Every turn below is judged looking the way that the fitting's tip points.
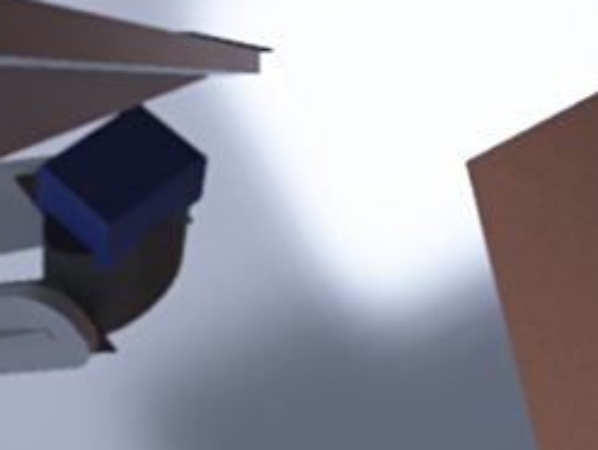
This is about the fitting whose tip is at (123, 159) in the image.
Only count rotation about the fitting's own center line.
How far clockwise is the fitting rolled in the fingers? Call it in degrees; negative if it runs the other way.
-20

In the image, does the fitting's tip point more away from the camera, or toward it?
Toward
